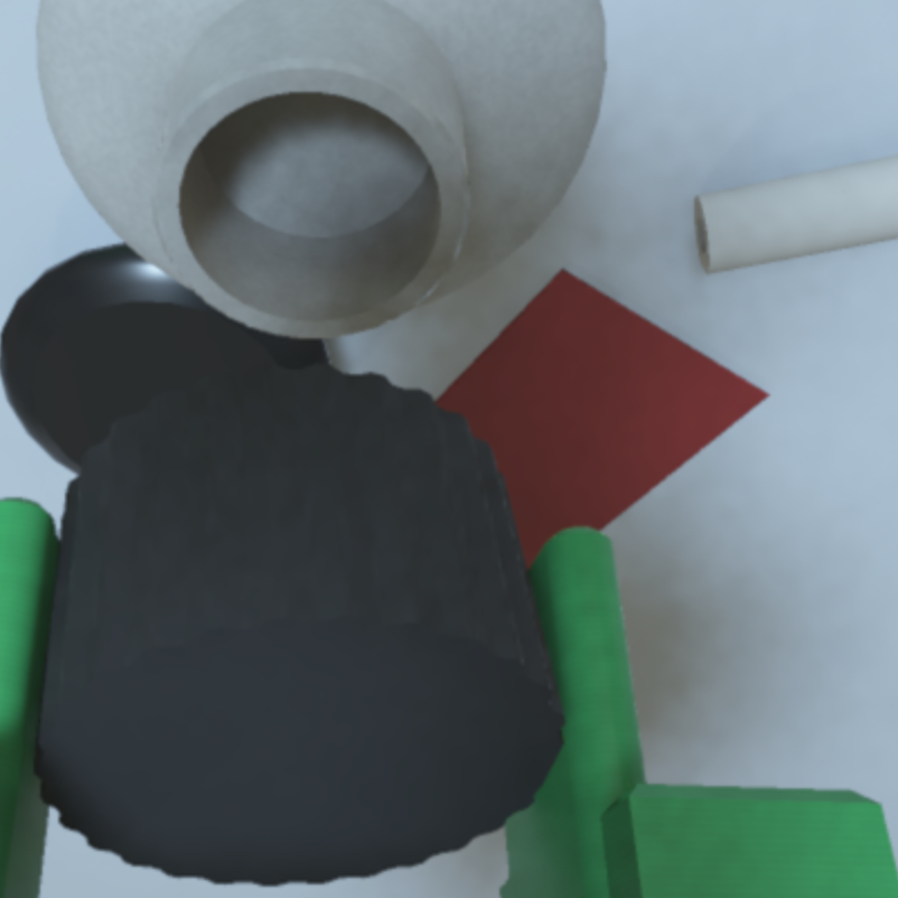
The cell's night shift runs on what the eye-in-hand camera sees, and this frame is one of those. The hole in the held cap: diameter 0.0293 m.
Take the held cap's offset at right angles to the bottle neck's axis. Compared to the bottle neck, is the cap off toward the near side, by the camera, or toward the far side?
Toward the far side, 8.1 mm.
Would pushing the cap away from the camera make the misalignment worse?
Yes
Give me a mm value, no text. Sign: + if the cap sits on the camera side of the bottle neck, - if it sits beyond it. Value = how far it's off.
-8.1
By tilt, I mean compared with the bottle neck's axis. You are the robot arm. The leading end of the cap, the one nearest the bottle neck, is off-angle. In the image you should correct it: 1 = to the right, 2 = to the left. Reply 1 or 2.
1
